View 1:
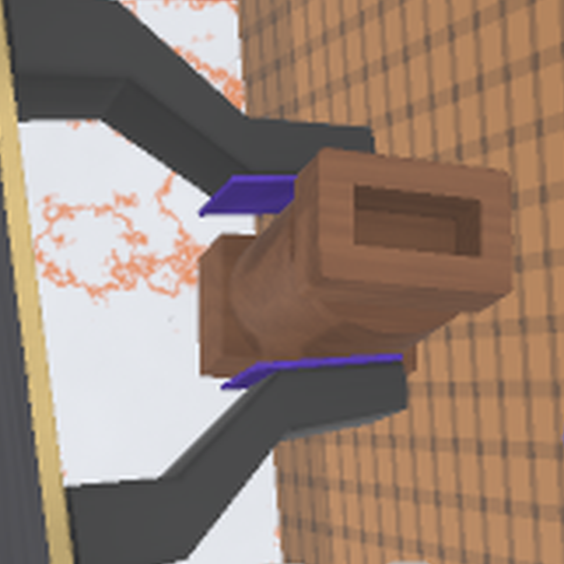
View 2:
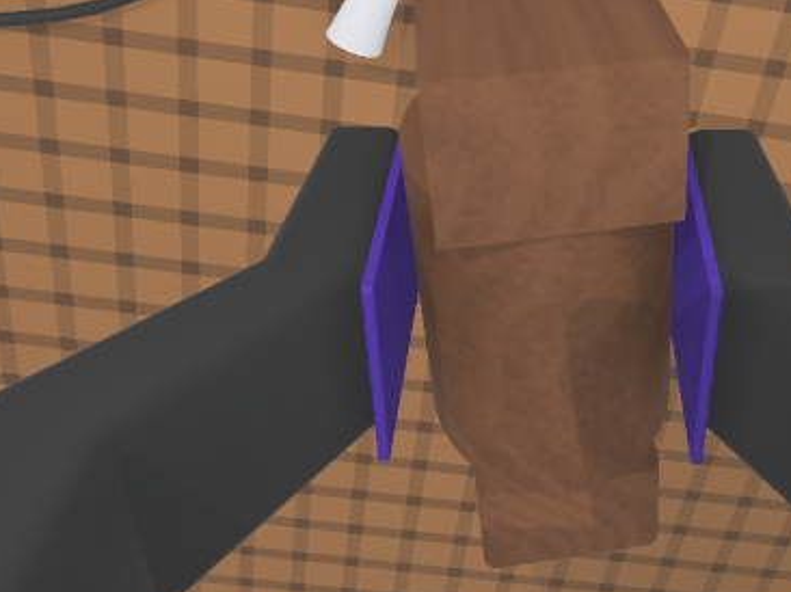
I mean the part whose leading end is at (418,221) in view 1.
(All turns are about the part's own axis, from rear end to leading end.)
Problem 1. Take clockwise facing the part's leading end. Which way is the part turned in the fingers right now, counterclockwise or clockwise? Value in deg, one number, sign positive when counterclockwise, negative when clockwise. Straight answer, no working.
-8.0

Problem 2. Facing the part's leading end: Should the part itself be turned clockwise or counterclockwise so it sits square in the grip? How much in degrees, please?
counterclockwise, 8.0°

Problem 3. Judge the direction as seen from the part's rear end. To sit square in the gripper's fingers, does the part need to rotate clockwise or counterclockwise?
clockwise

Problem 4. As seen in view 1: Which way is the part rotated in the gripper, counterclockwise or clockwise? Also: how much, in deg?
clockwise, 8.0°
